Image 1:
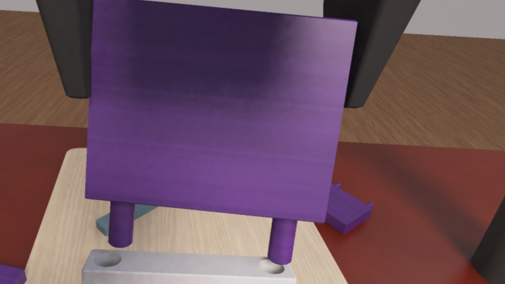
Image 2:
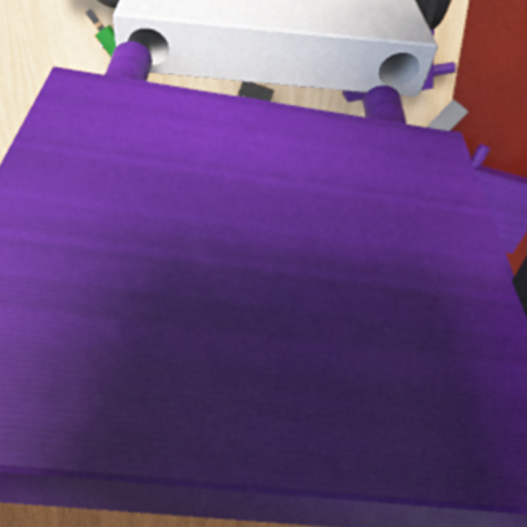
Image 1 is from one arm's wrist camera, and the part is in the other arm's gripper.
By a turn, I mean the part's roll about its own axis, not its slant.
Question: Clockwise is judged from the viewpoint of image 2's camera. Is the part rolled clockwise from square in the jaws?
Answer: yes
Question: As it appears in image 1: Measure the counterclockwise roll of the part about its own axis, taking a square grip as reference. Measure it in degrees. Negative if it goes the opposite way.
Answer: -10
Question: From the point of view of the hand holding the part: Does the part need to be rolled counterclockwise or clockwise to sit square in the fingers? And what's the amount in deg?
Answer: counterclockwise, 10 degrees
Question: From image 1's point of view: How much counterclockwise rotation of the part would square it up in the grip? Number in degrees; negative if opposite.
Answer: 10
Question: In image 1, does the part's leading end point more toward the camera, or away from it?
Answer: away
